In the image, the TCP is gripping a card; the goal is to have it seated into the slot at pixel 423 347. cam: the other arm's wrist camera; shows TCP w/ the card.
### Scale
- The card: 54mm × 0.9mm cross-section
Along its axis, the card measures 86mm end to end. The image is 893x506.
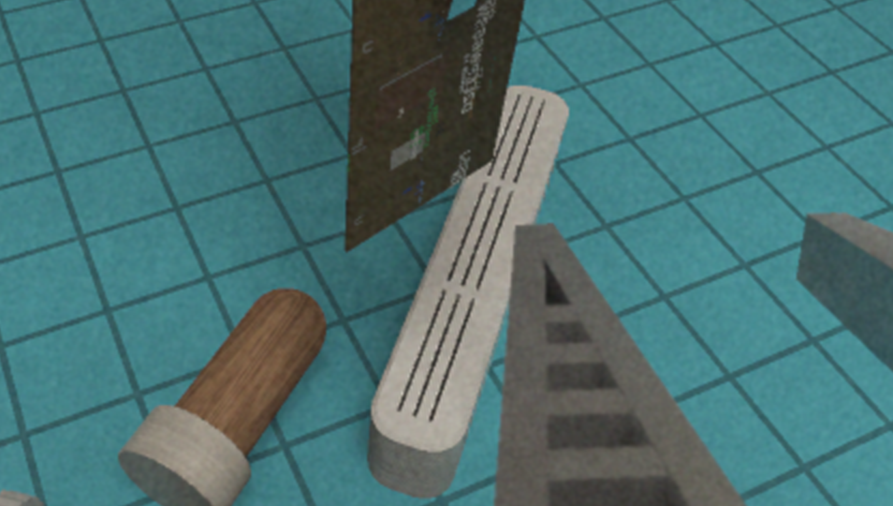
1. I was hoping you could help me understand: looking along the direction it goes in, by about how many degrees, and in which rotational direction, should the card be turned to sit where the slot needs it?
30° counterclockwise

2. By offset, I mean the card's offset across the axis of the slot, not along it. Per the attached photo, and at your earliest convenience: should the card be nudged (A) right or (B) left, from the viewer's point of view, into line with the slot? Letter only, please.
A

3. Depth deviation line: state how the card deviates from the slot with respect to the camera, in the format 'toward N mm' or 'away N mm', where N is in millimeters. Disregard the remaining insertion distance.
toward 11.4 mm

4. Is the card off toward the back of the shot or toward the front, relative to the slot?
Toward the front

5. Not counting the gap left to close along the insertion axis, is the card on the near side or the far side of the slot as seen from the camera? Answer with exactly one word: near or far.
near
